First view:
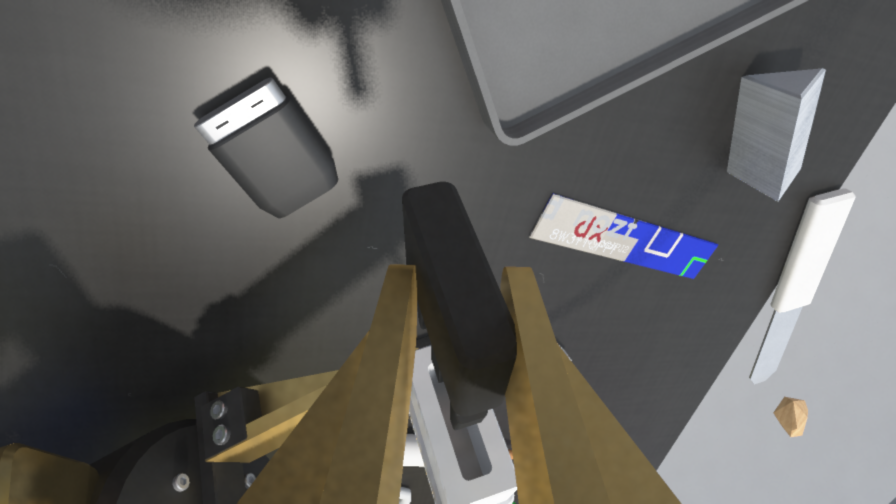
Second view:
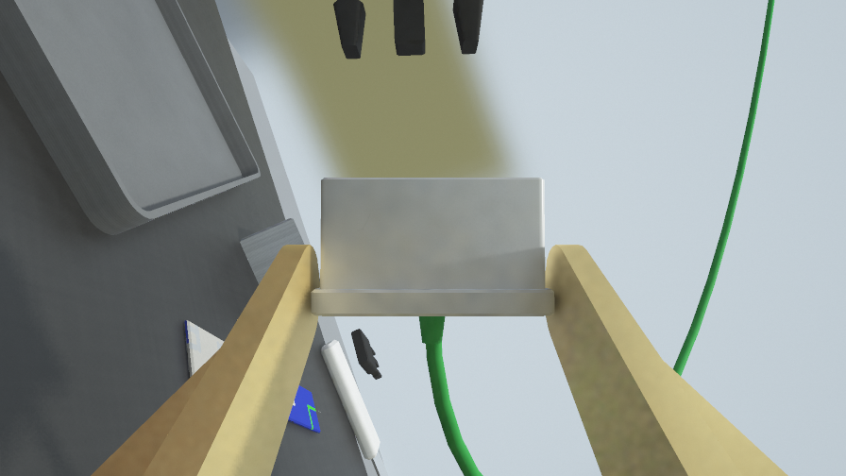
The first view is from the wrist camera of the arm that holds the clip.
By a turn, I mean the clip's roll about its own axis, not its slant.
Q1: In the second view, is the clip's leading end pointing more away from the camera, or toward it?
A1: Toward
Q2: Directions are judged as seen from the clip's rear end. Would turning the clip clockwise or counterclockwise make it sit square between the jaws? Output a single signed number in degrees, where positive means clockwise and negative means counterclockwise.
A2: +19
